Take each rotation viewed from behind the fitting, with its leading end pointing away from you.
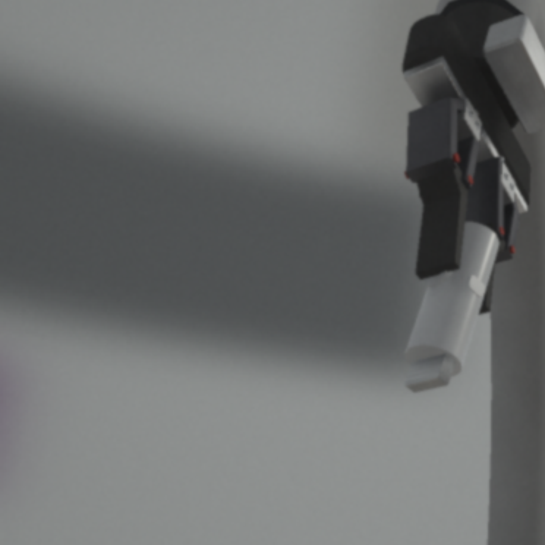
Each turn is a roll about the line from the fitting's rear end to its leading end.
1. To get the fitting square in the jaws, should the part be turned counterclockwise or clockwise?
Counterclockwise
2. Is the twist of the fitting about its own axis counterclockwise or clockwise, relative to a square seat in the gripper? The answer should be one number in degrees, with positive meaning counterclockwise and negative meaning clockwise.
-14
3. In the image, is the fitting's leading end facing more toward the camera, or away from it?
Toward
